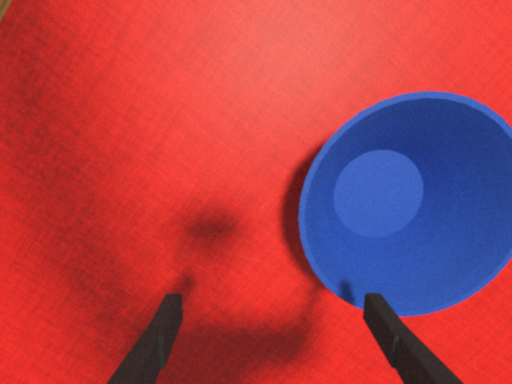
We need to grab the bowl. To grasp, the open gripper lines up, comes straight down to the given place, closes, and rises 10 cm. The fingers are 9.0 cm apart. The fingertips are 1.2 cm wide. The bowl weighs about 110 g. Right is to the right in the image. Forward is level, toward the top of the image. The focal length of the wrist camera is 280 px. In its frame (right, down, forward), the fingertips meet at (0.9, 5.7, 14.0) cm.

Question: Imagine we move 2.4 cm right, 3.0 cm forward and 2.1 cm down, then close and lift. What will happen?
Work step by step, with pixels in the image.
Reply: Open fingertips: (233, 234) and (396, 234)
Their height above the table: 5.5 cm
Way in: clear.
Between the pads: nothing. They close 0.4 cm short of it.
Answer: The fingers miss it, and close on air.
